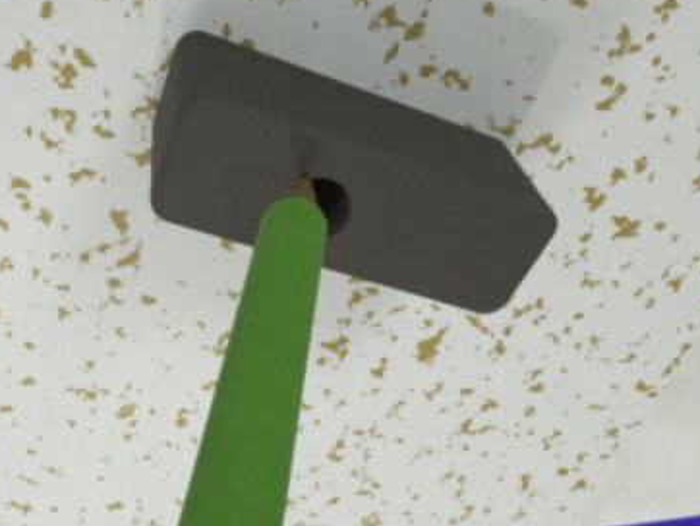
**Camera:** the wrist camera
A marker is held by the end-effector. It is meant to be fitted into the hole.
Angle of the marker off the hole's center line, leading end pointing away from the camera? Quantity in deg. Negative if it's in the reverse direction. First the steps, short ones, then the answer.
Leading end at [305, 173]
50 mm back along its center line: [273, 324]
If it were straight, that would be at [349, 331]
The difference has a component of 23.6 px towards the camera
At about 5.66 px/mm, that's 23.6 / 5.66 = 4.2 mm
Its back end leans asin(4.2 / 50) = 5° that way, so its leading end points away from the camera
So: 5
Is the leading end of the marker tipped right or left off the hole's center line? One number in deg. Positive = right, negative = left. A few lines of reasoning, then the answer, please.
Leading end at [305, 173]
50 mm back along its center line: [273, 324]
If it were straight, that would be at [349, 331]
The difference has a component of 70.8 px left
At about 7.08 px/mm, that's 70.8 / 7.08 = 10.0 mm
Its back end leans asin(10.0 / 50) = 12° that way, so its leading end points right
So: 12
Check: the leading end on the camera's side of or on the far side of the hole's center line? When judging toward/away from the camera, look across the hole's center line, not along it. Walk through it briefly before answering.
Leading end at [305, 173], hole at [316, 210]
Gap along the axis ≈ 0.3 mm
Pushed straight in, it lands at [305, 173]
Its miss has a component of 39.2 px towards the camera
Scale that way ≈ 4.78 px/mm
Offset = 39.2 / 4.78 = 8.2 mm
So: Camera's side
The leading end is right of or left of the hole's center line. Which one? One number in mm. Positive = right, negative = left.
-0.1
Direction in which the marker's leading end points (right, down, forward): [0.16, -0.66, 0.73]
